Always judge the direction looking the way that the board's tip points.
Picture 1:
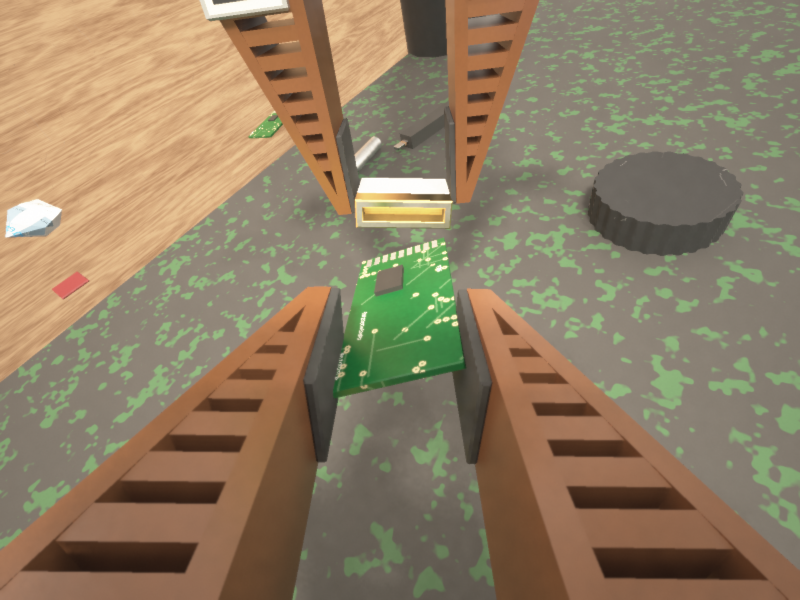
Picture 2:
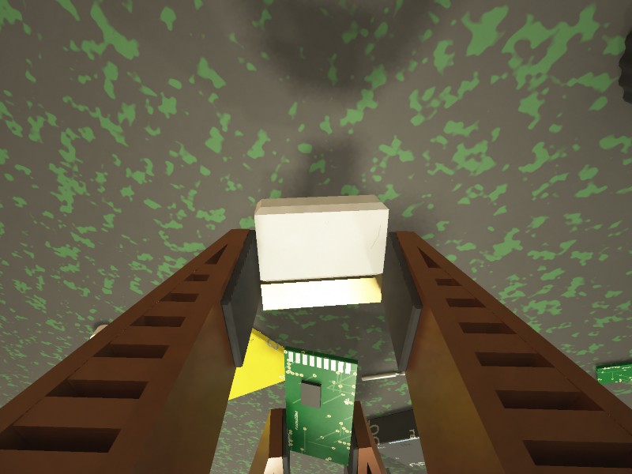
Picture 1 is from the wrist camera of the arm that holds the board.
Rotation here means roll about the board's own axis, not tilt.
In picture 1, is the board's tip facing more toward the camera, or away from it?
Away
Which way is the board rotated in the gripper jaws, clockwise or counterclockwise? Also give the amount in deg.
20 degrees counterclockwise
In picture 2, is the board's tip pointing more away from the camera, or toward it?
Toward
